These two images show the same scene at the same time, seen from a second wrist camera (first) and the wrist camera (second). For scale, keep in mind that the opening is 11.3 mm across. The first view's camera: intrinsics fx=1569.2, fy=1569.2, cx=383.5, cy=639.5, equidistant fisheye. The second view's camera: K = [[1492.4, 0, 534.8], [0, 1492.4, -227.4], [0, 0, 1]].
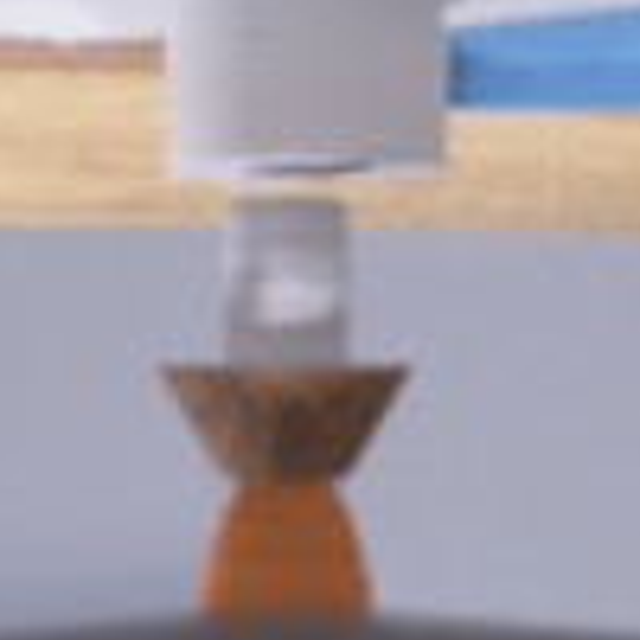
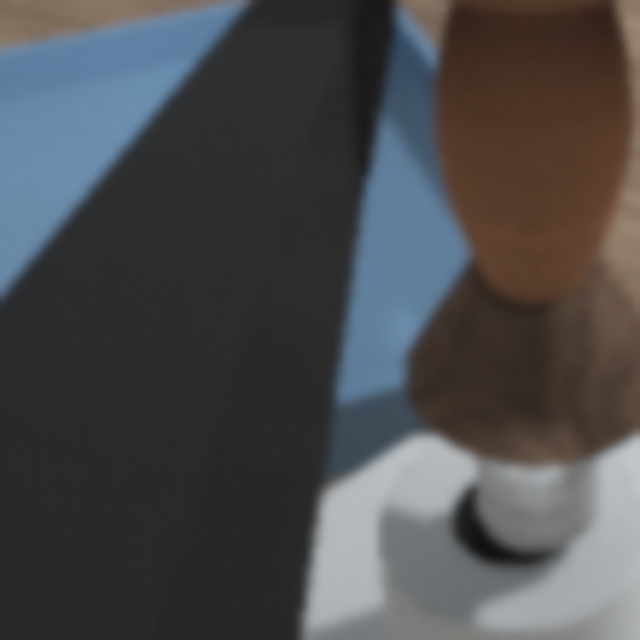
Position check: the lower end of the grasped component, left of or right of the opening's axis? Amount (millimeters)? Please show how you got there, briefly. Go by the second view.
Tip at (538, 503), opening at (515, 515)
Gap along the axis ≈ 2.6 mm
Pushed straight in, it lands at (539, 527)
Its miss has a component of 23.8 px right
Scale that way ≈ 11.25 px/mm
Offset = 23.8 / 11.25 = 2.1 mm
Answer: right, 2.1 mm
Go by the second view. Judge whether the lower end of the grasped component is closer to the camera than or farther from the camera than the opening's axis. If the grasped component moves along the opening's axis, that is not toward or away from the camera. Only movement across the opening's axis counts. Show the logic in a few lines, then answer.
The second view: tip at (538, 503), opening at (515, 515)
The first view: tip at (285, 199), opening at (309, 170)
Let g be the gap along the axis, d the offset away from the second view's camera, and s the offset to the right in the second view
s ≈ 2.1 mm
In the second view it looks 0.8 mm out along the axis: 0.73 g + 0.69 d - 0.01 s = 0.8
In the first view it looks 2.5 mm out along the axis: 1.0 g + 0.08 d = 2.5
Solving: g = 2.6 mm, d = -1.6 mm
Answer: closer
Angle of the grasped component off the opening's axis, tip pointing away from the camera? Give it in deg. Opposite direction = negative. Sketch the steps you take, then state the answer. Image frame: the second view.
Tip at (538, 503)
30 mm back along its center line: (535, 211)
If it were straight, that would be at (524, 206)
The difference has a component of 5.3 px closer to the camera
At about 7.01 px/mm, that's 5.3 / 7.01 = 0.8 mm
Its rear end leans asin(0.8 / 30) = 2° that way, so its tip points farther from the camera
Answer: 2
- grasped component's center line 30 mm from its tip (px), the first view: (285, 538)
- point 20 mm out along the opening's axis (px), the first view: (315, 394)
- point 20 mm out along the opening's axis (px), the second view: (505, 326)
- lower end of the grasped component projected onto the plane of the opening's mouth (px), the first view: (285, 170)
